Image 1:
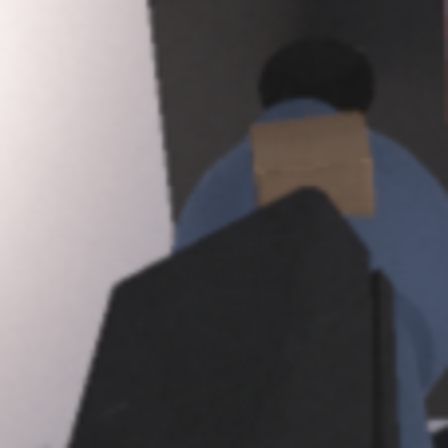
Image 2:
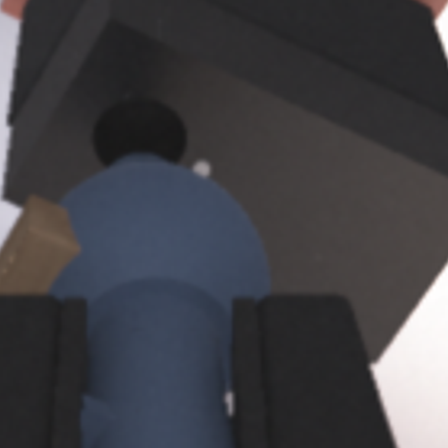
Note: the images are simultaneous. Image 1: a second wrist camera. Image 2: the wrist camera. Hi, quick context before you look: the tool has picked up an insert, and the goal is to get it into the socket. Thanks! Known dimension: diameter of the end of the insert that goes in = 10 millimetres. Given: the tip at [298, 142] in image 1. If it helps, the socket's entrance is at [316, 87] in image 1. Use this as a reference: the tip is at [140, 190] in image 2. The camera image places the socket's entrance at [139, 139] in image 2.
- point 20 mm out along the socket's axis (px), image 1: [321, 229]
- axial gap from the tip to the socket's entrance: 6.6 mm
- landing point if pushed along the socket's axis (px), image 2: [140, 155]
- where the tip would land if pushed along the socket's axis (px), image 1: [297, 98]
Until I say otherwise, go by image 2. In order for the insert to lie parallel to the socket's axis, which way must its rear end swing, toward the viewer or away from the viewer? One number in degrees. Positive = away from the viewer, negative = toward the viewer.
4
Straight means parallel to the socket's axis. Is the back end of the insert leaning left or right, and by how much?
Right, 2°
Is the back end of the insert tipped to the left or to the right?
right
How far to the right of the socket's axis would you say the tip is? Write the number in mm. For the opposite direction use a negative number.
0.1
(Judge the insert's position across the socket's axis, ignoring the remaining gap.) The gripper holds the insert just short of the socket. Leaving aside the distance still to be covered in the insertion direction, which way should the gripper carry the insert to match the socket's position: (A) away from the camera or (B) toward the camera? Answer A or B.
B
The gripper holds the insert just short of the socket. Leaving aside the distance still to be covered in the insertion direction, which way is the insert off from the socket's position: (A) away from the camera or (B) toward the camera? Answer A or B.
A
